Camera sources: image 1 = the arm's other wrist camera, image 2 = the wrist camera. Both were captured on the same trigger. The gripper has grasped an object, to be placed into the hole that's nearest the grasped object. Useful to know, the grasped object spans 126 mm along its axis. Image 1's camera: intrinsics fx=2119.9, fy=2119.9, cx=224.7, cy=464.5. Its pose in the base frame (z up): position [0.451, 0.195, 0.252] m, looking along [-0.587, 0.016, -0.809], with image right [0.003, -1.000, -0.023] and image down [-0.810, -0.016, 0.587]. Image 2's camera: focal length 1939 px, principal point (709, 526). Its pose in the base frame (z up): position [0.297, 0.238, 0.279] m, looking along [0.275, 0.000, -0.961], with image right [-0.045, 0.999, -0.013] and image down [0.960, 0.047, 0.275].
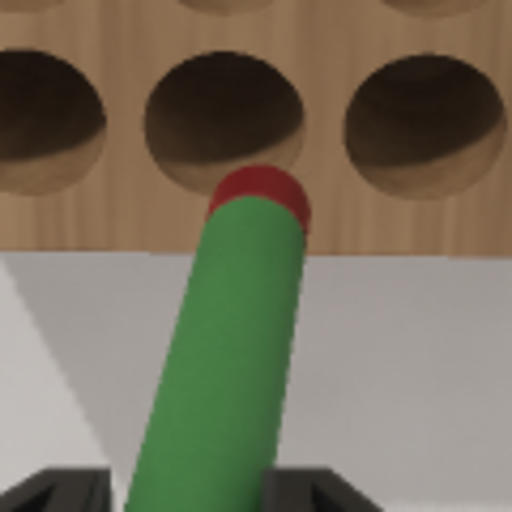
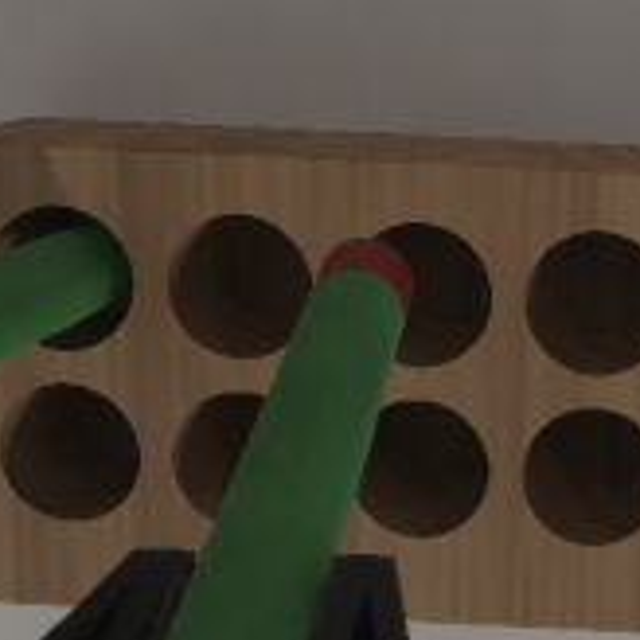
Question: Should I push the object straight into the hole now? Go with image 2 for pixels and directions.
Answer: Not yet. Swing the object's back end 3 deg to the left and 11 deg toward the top of the picture, pivoting on its leading end. Move the object 4 mm to the right and 4 mm toward the bottom of the picture. Then guide it straight in.
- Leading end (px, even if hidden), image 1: (260, 210)
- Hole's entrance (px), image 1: (224, 126)
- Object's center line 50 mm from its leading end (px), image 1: (223, 384)
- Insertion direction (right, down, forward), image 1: [0.02, -0.59, 0.81]
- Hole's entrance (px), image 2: (418, 295)
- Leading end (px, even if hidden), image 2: (367, 279)
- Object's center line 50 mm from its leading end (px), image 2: (307, 450)
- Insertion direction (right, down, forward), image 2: [0.01, -0.28, 0.96]
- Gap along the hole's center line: 13 mm
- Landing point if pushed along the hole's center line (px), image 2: (385, 264)
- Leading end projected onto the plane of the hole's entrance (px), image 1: (261, 156)
